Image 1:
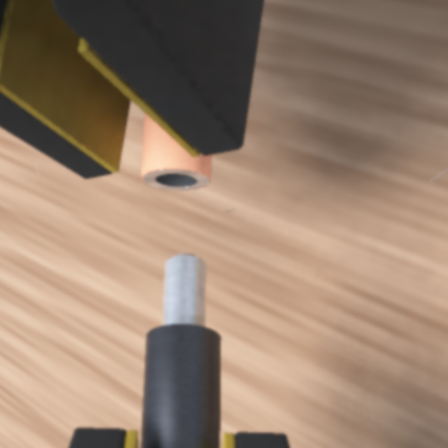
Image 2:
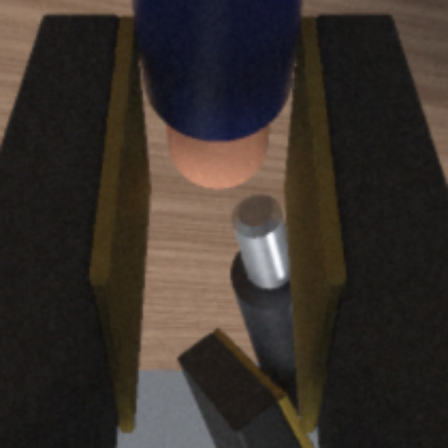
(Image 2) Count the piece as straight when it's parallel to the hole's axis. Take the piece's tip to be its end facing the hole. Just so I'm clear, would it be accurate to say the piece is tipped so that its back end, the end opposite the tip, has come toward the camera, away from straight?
Yes
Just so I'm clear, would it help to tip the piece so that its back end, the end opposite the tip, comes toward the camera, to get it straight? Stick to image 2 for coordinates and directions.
No
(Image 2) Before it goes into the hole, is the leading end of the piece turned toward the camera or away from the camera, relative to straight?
away
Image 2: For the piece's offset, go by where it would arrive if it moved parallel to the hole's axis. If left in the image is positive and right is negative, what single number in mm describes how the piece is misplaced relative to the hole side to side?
-4.0 mm
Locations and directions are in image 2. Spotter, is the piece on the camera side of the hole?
Yes
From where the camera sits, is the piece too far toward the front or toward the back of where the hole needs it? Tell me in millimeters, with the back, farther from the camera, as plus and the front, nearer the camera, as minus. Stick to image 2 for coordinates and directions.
-2.1 mm
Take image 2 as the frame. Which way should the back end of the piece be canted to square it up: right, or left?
It should be canted left.
